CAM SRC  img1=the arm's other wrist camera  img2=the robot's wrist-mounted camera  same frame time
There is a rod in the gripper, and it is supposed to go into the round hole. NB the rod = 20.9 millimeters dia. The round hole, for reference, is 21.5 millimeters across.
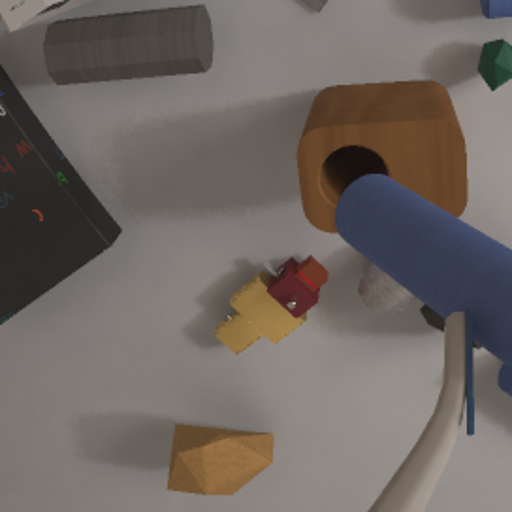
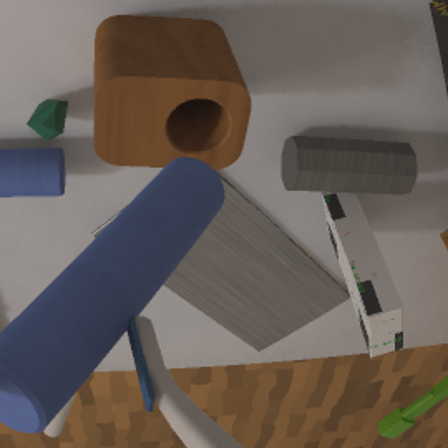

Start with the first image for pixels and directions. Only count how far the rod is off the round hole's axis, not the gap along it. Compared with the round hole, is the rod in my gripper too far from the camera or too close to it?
It's too close to the camera.

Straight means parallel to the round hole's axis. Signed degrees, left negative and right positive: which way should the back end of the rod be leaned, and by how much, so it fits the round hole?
-31.5°

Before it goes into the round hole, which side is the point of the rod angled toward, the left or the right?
It's angled toward the left.

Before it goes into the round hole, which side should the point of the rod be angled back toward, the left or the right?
It should be angled back toward the right.

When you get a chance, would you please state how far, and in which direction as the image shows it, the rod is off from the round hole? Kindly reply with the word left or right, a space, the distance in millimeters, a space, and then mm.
right 4.3 mm
